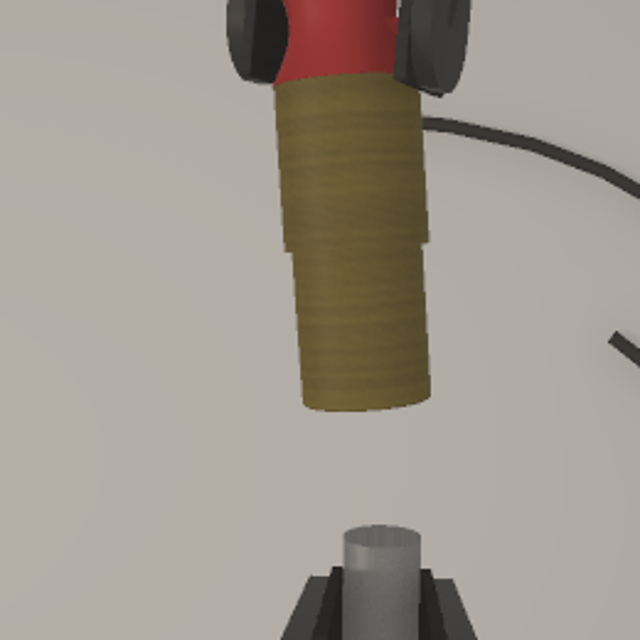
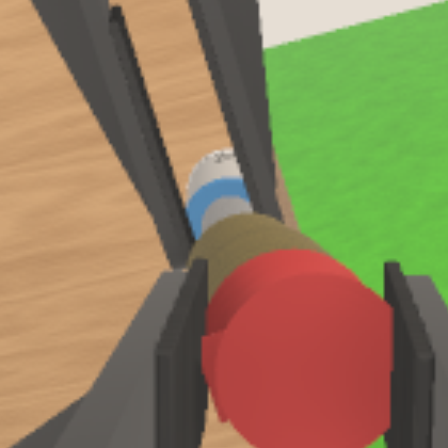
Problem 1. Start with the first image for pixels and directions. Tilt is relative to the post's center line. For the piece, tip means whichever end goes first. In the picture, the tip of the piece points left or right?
right
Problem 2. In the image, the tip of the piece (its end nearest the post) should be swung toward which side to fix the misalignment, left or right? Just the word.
left
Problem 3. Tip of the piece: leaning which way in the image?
Right
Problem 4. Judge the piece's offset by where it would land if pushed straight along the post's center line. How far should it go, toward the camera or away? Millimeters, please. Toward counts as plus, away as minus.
-3.1 mm
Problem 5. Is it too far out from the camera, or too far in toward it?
Too far in toward the camera, 3.1 mm.
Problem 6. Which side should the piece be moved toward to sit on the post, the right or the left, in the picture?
right
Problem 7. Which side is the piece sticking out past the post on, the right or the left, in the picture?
left
